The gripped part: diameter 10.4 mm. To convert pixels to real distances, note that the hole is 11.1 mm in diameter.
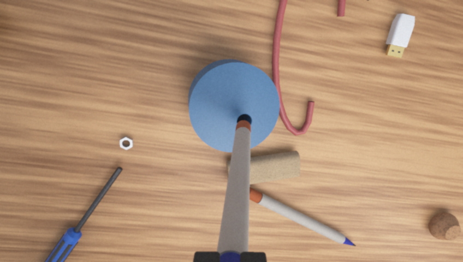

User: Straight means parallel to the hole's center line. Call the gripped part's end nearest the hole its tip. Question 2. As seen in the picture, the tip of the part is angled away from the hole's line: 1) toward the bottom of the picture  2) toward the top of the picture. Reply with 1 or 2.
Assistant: 2

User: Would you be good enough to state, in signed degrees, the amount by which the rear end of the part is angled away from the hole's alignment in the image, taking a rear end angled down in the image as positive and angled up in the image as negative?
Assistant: +4°

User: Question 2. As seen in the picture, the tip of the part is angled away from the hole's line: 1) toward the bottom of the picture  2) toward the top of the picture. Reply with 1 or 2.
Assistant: 2

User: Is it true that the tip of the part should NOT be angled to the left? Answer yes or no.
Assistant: no

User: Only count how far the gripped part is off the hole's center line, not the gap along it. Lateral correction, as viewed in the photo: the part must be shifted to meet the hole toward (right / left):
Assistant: Right
